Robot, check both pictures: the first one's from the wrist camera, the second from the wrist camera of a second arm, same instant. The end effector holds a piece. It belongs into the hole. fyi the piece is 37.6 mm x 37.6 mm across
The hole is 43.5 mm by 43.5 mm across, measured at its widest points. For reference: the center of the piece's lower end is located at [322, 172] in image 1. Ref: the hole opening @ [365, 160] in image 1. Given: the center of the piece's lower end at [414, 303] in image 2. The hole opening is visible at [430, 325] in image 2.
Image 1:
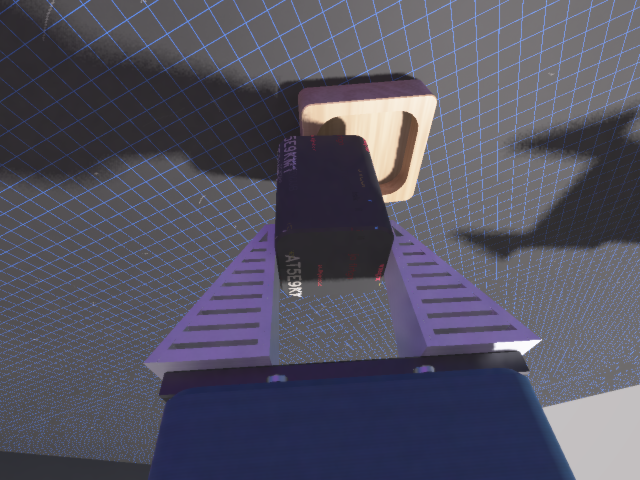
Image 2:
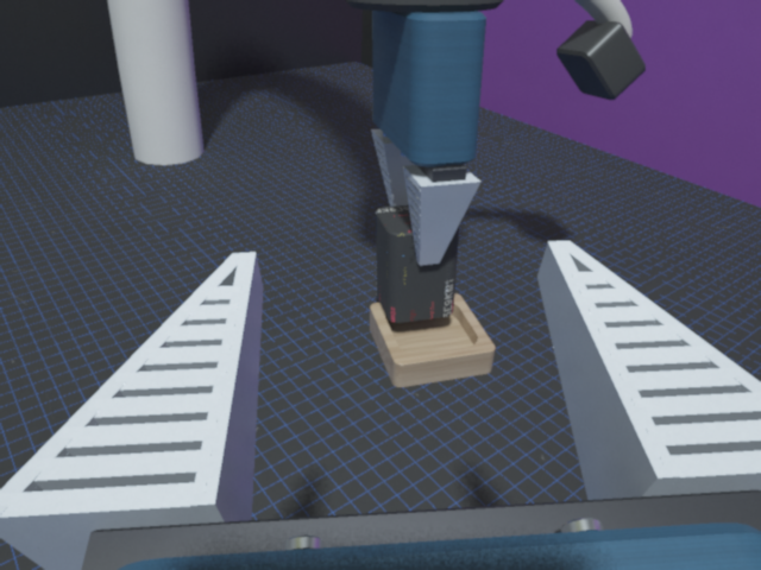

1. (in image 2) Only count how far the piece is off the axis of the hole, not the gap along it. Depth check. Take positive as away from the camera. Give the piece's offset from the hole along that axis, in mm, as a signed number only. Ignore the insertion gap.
+17

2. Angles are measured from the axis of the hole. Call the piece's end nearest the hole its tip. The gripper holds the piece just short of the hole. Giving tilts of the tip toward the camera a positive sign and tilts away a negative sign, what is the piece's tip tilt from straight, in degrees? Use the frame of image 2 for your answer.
+4°

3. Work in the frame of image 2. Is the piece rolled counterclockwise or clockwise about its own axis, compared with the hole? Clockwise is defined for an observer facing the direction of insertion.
clockwise

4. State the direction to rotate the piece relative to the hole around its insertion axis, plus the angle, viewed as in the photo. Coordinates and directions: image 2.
counterclockwise, 2°
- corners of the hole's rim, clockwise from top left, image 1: [315, 118], [423, 108], [403, 193], [318, 202]
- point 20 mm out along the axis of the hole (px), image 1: [376, 188]
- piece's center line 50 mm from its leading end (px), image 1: [332, 262]
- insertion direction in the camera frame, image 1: [-0.14, -0.74, 0.66]
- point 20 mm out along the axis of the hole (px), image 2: [433, 294]
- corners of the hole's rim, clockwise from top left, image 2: [380, 307], [453, 298], [483, 345], [403, 356]
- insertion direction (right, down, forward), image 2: [-0.04, 0.84, 0.54]
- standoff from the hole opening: 2 mm
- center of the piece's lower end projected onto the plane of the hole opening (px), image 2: [413, 305]
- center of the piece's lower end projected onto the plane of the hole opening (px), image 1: [321, 170]
